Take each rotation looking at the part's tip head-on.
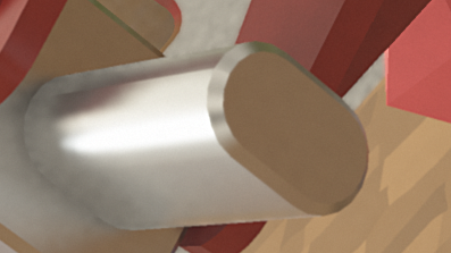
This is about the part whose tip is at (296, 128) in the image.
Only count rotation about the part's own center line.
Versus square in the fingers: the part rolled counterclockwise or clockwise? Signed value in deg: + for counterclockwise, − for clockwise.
-5
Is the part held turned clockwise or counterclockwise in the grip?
Clockwise
